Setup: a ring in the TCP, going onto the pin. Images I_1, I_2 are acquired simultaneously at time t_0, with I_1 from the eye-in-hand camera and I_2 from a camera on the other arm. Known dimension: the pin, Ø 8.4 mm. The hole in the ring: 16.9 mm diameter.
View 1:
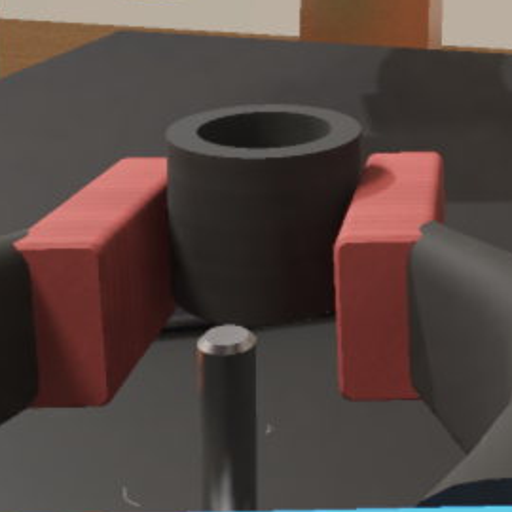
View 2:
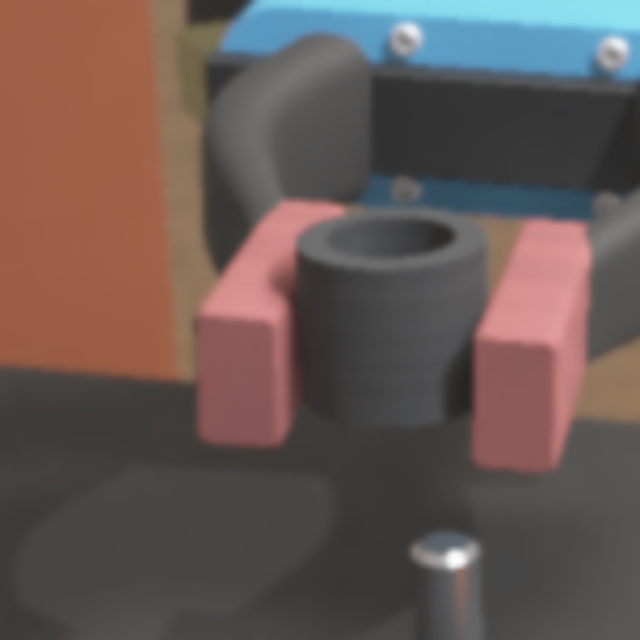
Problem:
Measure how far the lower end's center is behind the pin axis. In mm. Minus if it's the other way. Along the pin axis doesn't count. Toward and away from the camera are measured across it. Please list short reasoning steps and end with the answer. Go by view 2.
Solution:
View 2: lower end at (396, 393), pin at (445, 543)
View 1: lower end at (267, 285), pin at (226, 335)
Let g be the gap along the axis, d the offset away from view 2's camera, and s the offset to the right in view 2
s ≈ -5.4 mm
In view 2 it looks 19.6 mm out along the axis: 0.9 g + 0.44 d = 19.6
In view 1 it looks 6.0 mm out along the axis: 0.9 g - 0.45 d = 6.0
Solving: g = 14.3 mm, d = 15.3 mm
Final answer: 15.3
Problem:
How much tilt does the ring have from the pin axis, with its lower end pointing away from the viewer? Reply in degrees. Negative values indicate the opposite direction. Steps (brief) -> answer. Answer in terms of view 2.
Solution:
If it were straight, the ring would be seen about 68° from end-on
It's seen about 68° from end-on
Its top leans 68 - 68 = 0°
Final answer: 0
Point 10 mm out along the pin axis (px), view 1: (225, 271)
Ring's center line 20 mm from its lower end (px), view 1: (265, 139)
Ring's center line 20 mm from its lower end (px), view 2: (391, 246)
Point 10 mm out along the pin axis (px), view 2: (442, 470)
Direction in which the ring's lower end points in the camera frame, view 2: [0.01, 0.95, 0.32]
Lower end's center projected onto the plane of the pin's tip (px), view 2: (400, 494)
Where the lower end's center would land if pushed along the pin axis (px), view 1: (268, 384)
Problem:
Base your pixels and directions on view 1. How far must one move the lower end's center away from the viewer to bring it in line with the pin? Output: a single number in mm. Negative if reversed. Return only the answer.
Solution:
15.3
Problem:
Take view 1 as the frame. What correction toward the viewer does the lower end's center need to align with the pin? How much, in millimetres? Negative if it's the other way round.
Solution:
-15.3
